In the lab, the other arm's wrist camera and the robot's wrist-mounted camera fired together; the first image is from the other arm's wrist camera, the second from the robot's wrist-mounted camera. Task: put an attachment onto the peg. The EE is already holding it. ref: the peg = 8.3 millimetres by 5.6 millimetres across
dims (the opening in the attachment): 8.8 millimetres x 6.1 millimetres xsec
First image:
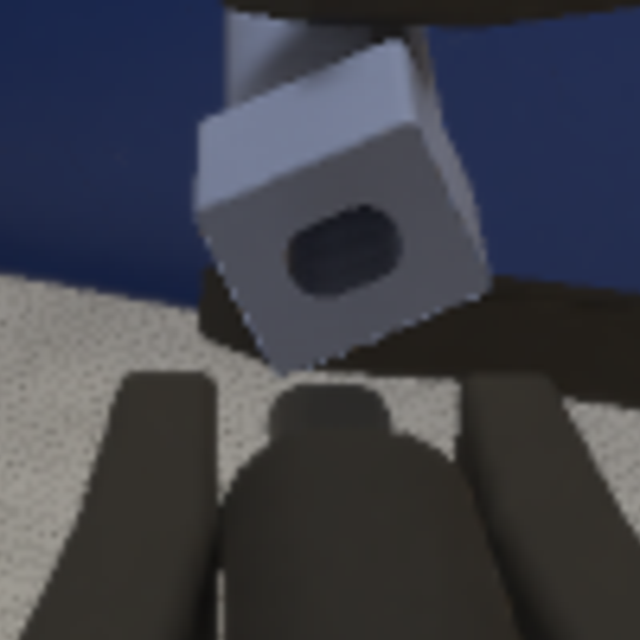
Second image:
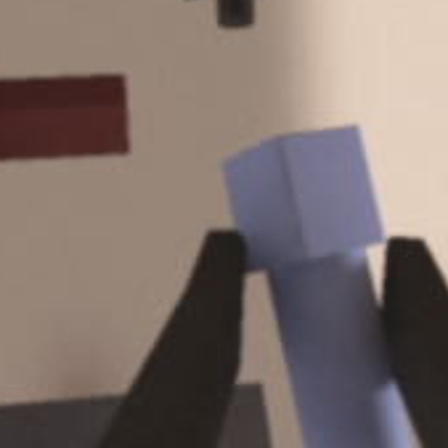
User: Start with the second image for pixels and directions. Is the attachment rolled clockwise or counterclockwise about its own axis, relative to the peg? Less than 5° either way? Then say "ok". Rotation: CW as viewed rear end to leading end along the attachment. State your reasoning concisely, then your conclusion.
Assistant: Across its leading end, its midline runs from [244, 149] to [329, 137]
Matched to the peg, that would run from [238, 153] to [337, 132]
So it's rolled about 26° clockwise
Answer: Clockwise

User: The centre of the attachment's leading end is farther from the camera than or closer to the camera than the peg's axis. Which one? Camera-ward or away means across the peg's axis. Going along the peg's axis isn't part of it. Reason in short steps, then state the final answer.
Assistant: The second image: leading end at [288, 143], peg at [235, 22]
The first image: leading end at [344, 252], peg at [328, 424]
Let g be the gap along the axis, d the offset away from the second image's camera, and s the offset to the right in the second image
s ≈ 7.5 mm
In the second image it looks 18.2 mm out along the axis: 0.97 g + 0.23 d - 0.01 s = 18.2
In the first image it looks 3.4 mm across the axis (right is positive): -0.97 d + 0.26 s = 3.4
Solving: g = 19.2 mm, d = -1.5 mm
Answer: Closer

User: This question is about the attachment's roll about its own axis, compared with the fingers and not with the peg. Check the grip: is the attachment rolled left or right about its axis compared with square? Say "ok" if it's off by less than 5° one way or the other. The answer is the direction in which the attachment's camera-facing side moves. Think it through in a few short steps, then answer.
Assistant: Across its leading end, its midline runs from [244, 149] to [329, 137]
Square in the fingers, that would run from [238, 153] to [337, 132]
So it's rolled about 29° right
Answer: Right

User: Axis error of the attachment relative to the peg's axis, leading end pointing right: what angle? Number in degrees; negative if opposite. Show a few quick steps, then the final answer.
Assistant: Leading end at [288, 143]
30 mm back along its center line: [332, 340]
If it were straight, that would be at [294, 345]
The difference has a component of 38.5 px right
At about 6.79 px/mm, that's 38.5 / 6.79 = 5.7 mm
Its rear end leans asin(5.7 / 30) = 11° that way, so its leading end points left
Answer: -11
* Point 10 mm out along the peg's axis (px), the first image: [321, 383]
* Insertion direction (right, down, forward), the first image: [0.07, 0.18, -0.98]
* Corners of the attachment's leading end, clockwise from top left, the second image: [217, 161], [274, 135], [361, 123], [300, 149]
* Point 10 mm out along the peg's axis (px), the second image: [237, 86]
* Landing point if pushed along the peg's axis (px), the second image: [284, 18]
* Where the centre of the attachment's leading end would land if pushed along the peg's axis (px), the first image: [361, 317]

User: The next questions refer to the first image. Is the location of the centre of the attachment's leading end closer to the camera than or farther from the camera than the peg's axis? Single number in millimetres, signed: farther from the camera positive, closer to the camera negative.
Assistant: -6.7

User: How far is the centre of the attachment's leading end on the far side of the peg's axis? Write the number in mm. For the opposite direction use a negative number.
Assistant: -6.7
